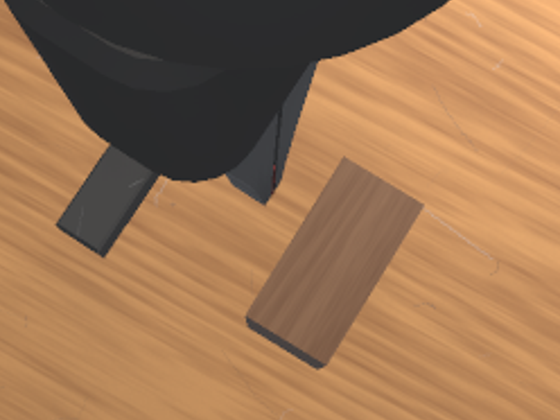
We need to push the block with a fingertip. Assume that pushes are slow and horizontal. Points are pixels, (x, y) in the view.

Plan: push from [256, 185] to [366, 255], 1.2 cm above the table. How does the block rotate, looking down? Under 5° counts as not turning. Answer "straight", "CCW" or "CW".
CW
